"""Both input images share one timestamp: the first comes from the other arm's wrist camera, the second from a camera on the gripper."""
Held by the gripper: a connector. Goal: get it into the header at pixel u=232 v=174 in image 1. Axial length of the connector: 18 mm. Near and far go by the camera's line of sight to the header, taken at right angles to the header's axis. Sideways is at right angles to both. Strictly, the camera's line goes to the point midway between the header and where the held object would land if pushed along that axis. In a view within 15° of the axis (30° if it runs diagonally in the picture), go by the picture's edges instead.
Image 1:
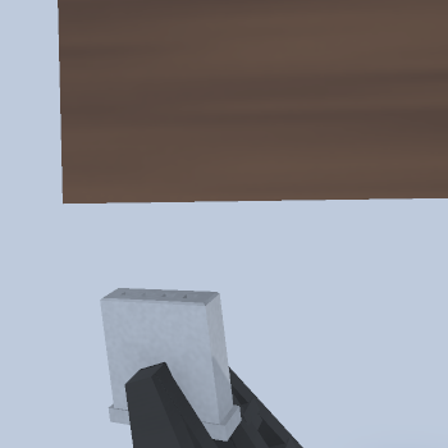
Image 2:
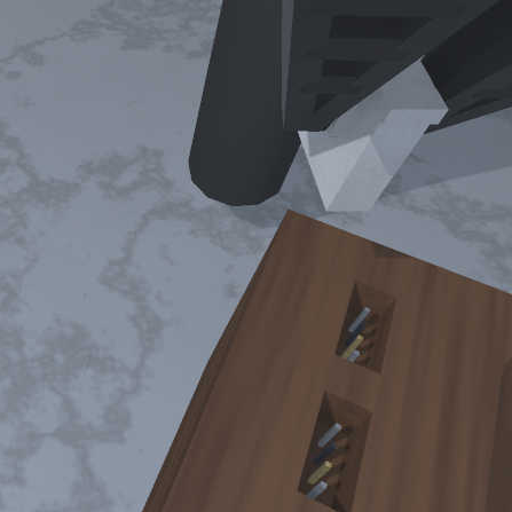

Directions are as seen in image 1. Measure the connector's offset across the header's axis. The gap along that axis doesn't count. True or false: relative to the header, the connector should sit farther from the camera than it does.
False
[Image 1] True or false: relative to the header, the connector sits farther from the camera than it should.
True
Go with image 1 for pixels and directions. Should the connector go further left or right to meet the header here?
right
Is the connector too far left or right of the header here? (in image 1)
left
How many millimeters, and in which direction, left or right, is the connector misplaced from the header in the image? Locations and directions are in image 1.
9 mm, left
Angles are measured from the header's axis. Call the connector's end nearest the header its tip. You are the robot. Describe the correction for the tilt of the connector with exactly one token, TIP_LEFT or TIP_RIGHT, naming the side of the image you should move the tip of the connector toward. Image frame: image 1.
TIP_RIGHT
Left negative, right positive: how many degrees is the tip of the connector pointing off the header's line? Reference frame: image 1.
-6°
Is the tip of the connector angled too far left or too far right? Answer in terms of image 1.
Too far left
